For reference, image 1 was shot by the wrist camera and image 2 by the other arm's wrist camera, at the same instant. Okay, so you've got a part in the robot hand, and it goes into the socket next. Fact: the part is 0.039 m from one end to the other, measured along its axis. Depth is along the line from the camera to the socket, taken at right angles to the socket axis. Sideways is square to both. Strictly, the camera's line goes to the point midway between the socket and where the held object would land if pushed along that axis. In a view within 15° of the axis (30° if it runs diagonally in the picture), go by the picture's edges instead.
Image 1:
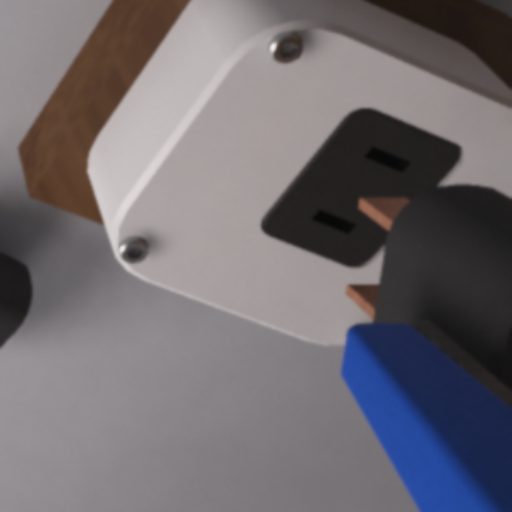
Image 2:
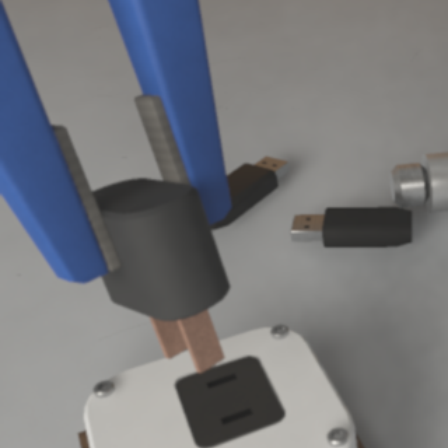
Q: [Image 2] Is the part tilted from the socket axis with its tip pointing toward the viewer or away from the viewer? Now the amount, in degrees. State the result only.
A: toward, 14.6°

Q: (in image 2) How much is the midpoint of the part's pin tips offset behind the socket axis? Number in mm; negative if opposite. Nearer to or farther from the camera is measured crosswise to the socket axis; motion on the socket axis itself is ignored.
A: -0.6

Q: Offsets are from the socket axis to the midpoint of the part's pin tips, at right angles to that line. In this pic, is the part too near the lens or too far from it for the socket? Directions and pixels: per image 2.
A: Too near

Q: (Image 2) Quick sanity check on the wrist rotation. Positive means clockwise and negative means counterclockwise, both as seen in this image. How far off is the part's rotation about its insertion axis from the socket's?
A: -22.5°

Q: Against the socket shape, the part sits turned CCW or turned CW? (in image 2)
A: CCW

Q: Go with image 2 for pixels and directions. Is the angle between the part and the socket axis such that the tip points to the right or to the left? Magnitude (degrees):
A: right, 5.6°
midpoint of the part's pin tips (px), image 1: [374, 245]
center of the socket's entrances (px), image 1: [360, 191]
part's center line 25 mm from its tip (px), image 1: [485, 336]
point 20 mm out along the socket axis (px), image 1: [422, 281]
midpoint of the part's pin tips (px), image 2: [195, 359]
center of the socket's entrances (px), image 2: [229, 398]
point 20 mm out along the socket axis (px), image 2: [214, 333]
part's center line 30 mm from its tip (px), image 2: [147, 234]
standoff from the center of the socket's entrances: 14.8 mm
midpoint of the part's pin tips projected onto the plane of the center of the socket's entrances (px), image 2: [207, 406]
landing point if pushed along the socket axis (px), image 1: [332, 180]
